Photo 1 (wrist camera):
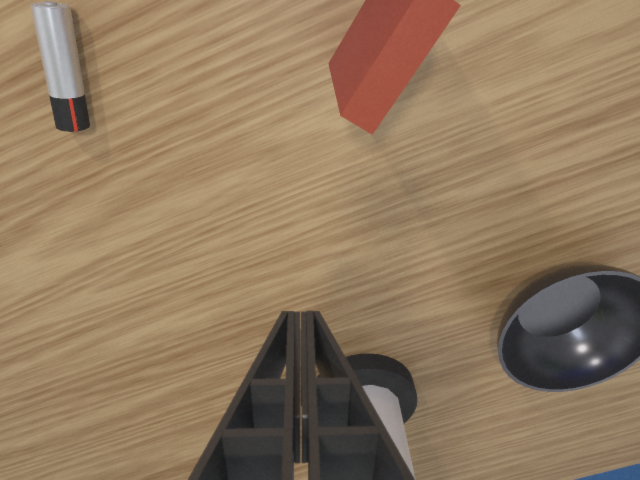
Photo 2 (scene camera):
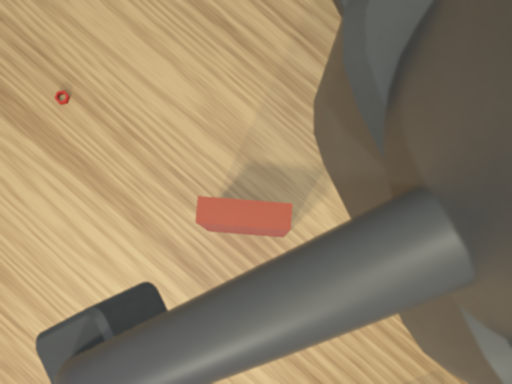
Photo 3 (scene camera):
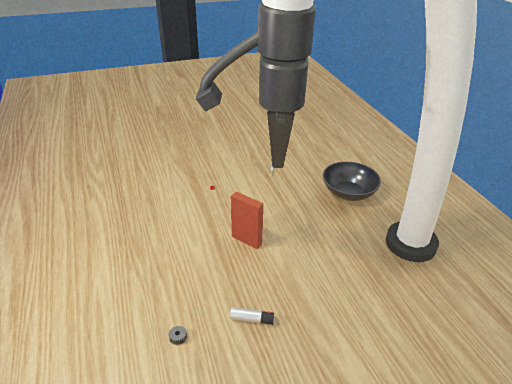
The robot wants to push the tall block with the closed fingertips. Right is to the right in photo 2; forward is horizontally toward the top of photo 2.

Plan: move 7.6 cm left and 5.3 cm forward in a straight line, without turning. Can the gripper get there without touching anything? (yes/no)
yes
